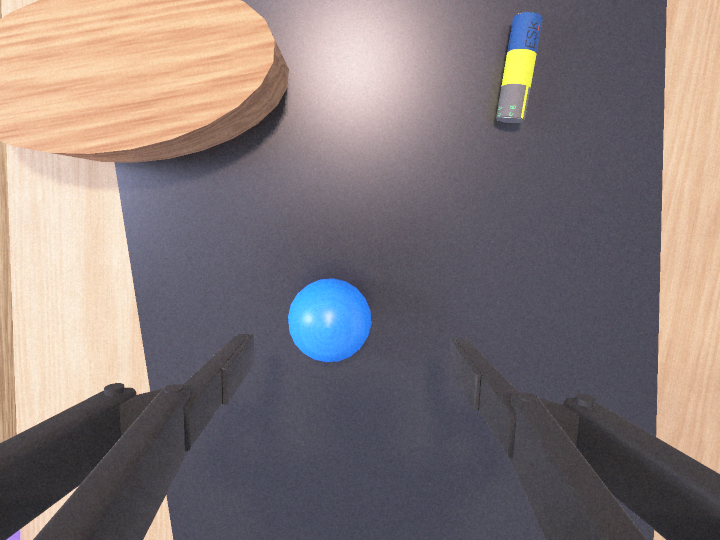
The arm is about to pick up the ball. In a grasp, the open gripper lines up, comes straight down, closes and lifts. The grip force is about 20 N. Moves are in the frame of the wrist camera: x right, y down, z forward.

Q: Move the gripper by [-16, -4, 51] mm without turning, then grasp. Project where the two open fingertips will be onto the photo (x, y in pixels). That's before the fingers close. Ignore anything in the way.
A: [248, 322] and [398, 326]

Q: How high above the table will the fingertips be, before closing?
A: 26 mm

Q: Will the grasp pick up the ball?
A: Yes.

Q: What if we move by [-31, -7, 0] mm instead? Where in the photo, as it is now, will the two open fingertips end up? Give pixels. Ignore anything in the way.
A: [175, 330] and [371, 335]

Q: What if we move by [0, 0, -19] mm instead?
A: [241, 358] and [461, 364]

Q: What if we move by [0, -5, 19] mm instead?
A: [264, 328] and [441, 333]

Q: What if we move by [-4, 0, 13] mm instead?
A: [252, 343] and [434, 347]

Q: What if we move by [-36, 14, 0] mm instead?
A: [161, 384] and [358, 388]

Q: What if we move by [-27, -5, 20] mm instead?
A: [204, 328] and [379, 332]

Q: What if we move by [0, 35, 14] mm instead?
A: [262, 425] and [443, 429]

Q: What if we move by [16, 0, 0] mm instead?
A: [294, 349] and [490, 353]
